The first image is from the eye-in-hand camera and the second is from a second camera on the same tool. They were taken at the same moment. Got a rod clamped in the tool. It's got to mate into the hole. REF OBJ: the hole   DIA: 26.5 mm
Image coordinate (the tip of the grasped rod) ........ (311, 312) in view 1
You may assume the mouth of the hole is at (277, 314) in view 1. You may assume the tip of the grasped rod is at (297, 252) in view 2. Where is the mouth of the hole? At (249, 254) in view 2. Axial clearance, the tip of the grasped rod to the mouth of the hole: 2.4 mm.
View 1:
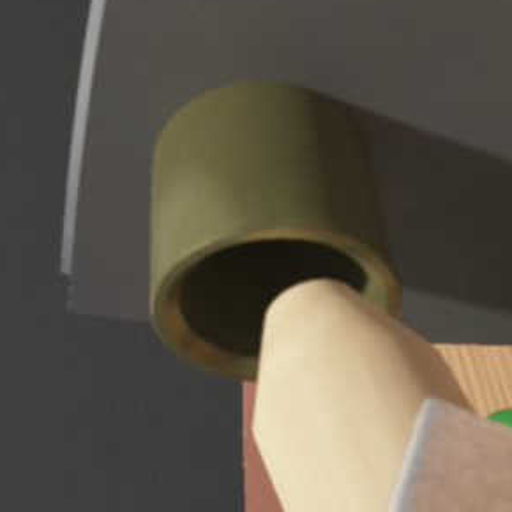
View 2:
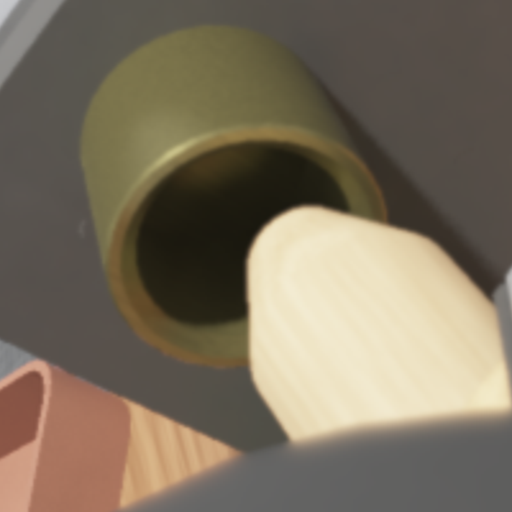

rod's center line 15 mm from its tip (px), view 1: (353, 404)
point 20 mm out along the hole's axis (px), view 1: (296, 445)
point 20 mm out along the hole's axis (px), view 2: (289, 356)
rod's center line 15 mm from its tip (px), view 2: (357, 328)
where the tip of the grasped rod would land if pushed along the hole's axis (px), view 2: (292, 241)
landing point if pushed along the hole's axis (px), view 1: (308, 297)
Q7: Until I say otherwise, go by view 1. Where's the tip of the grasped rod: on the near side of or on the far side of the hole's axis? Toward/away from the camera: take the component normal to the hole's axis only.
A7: near side
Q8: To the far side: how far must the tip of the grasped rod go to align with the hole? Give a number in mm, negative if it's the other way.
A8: 2.9
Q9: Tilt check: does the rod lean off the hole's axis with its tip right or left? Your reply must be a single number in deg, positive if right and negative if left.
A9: -12
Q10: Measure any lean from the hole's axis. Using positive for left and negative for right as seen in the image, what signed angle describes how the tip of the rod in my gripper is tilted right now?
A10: 12°
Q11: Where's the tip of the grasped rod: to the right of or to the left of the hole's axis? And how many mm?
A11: 4.4 mm right
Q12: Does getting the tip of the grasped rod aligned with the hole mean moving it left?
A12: yes
